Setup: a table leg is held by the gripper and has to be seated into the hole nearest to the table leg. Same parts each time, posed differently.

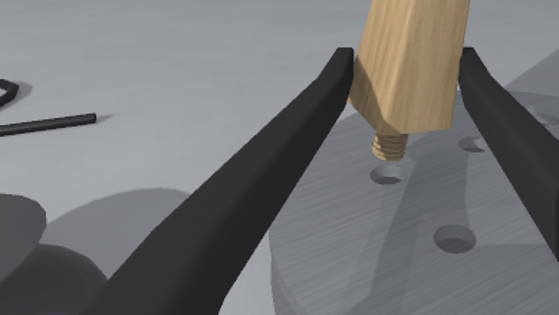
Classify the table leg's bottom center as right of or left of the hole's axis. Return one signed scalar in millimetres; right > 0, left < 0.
+0.1
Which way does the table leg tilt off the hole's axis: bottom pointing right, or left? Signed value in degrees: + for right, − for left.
-12
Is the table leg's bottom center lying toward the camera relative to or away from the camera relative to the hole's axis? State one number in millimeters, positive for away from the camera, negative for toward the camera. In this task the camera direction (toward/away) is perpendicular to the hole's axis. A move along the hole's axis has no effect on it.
-2.5

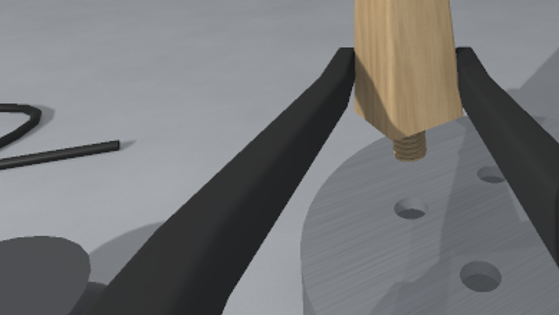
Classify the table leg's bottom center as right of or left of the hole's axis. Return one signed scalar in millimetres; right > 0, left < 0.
-0.1
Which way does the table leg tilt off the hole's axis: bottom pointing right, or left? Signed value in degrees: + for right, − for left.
+2
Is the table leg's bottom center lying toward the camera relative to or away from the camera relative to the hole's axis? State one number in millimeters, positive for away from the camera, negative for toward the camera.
-5.1

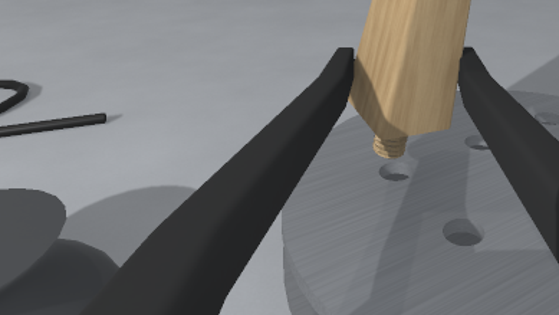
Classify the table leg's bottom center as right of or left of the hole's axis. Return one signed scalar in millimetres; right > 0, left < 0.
-2.3
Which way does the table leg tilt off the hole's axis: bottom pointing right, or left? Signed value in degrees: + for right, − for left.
-12
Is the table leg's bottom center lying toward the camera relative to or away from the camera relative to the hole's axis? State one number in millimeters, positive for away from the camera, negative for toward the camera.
-3.0
